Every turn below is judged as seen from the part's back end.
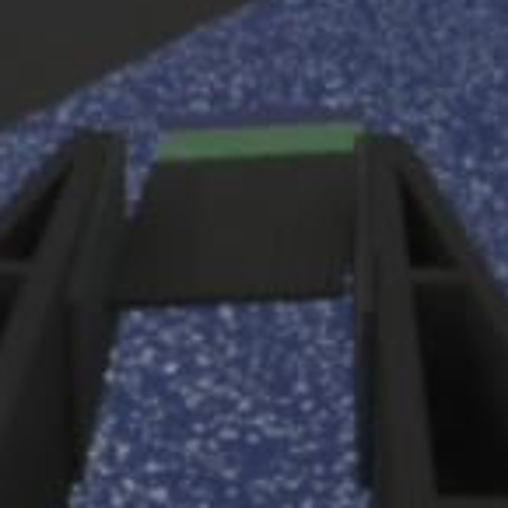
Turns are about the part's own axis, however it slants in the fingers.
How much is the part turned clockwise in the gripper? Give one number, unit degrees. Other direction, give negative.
-6
